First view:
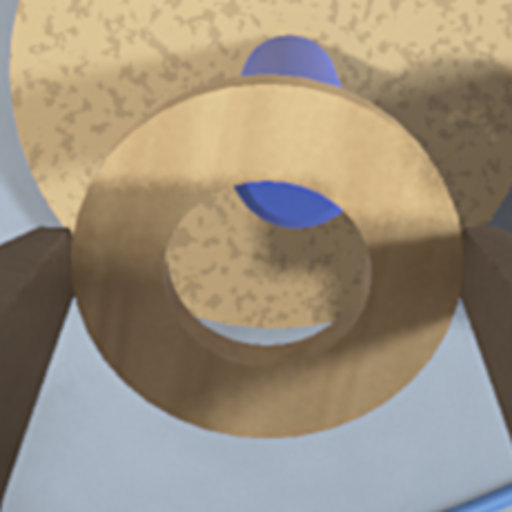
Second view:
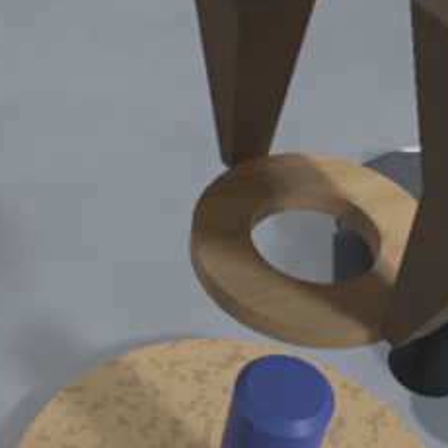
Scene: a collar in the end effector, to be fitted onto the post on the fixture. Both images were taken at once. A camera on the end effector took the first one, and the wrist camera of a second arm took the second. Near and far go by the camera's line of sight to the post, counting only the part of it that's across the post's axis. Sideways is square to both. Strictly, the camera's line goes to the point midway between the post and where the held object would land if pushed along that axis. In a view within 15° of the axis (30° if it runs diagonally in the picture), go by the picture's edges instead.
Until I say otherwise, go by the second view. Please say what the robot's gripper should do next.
Shift the collar 2.5 mm right and 3.4 mm towards the camera. Then guide it straight on.
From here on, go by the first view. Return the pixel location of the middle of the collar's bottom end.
(267, 259)
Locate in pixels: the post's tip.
(297, 170)
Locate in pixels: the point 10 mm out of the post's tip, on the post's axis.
(300, 196)
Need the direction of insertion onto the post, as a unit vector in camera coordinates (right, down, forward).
[0.00, -0.21, 0.98]
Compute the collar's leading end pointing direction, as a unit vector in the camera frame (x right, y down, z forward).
[0.00, -0.21, 0.98]
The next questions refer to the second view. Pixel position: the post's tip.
(286, 388)
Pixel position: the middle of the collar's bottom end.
(310, 254)
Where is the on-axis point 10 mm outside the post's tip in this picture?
(296, 354)
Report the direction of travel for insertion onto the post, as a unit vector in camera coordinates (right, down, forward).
[-0.02, 0.65, 0.76]
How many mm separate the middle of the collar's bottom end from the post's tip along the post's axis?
30.3 mm
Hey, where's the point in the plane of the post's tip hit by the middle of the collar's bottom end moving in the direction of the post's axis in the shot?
(277, 369)
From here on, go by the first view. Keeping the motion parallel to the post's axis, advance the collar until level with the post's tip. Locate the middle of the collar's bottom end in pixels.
(267, 164)
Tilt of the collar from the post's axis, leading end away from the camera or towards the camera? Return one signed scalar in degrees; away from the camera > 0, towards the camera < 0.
0.0
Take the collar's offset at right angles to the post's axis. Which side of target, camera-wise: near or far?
Near.
